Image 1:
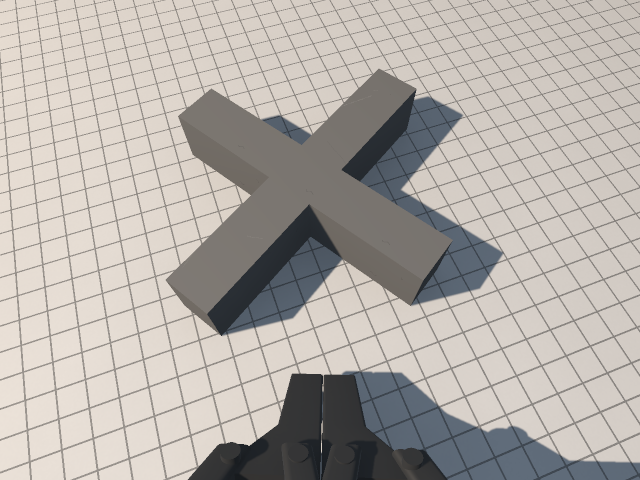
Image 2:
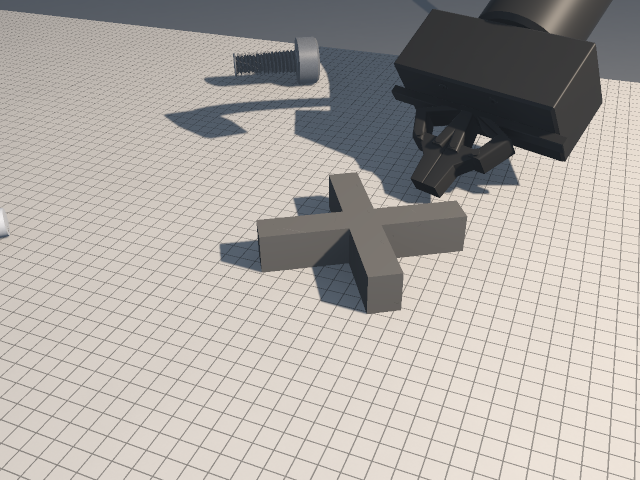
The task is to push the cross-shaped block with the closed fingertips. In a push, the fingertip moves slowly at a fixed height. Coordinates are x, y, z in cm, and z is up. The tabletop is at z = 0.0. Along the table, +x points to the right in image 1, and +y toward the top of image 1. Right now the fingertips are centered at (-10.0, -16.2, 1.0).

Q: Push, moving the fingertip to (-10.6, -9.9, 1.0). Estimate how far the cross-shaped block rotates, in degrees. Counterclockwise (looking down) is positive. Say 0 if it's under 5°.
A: 0
